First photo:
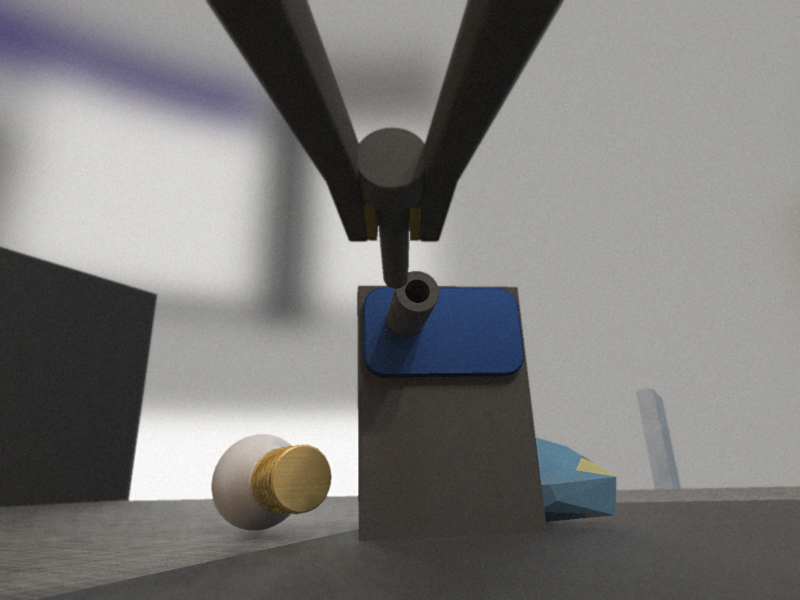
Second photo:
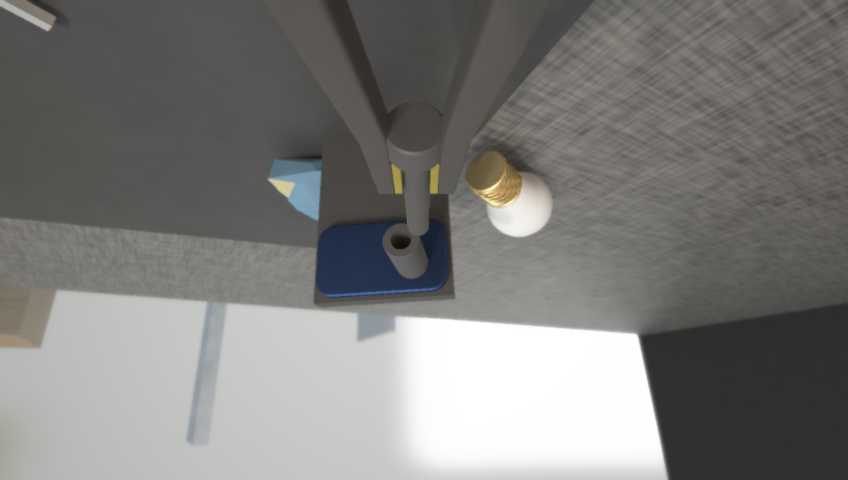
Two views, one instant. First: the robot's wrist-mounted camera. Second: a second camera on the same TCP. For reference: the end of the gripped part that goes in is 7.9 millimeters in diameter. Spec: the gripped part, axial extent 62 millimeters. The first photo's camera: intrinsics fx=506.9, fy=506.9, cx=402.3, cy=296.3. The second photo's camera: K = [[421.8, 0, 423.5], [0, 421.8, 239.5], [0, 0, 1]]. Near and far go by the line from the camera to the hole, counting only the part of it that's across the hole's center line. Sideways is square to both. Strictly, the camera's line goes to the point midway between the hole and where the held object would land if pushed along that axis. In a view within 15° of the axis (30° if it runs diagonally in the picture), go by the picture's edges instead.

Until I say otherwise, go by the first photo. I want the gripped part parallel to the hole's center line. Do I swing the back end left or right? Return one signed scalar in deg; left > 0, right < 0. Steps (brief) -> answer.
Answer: Leading end at [395, 277]
50 mm back along its center line: [392, 189]
If it were straight, that would be at [419, 191]
The difference has a component of 26.1 px left
At about 4.55 px/mm, that's 26.1 / 4.55 = 5.7 mm
Its back end leans asin(5.7 / 50) = 7° that way, so its leading end points right
Answer: -7
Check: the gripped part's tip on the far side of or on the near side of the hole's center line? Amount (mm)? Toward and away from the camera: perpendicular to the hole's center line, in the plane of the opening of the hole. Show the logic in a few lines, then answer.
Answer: The first photo: leading end at [395, 277], hole at [417, 291]
The second photo: leading end at [418, 225], hole at [400, 239]
Let g be the gap along the axis, d the offset away from the first photo's camera, and s the offset to the right in the first photo
s ≈ -8.2 mm
In the first photo it looks 1.5 mm out along the axis: 0.38 g + 0.92 d + 0.06 s = 1.5
In the second photo it looks 1.9 mm out along the axis: 0.39 g - 0.67 d + 0.63 s = 1.9
Solving: g = 12.8 mm, d = -3.1 mm
Answer: 3.1 mm to the near side
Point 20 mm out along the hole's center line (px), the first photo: [427, 267]
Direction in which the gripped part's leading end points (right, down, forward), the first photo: [0.00, 0.35, 0.94]
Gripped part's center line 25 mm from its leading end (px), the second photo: [417, 195]
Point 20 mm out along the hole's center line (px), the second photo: [391, 220]
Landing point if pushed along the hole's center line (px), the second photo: [422, 237]
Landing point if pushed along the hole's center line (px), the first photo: [391, 291]
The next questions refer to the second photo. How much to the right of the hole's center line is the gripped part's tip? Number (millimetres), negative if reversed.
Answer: +8.3
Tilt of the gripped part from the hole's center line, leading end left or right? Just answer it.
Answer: Left
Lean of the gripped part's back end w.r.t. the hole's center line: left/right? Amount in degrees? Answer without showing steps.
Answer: 6 degrees right
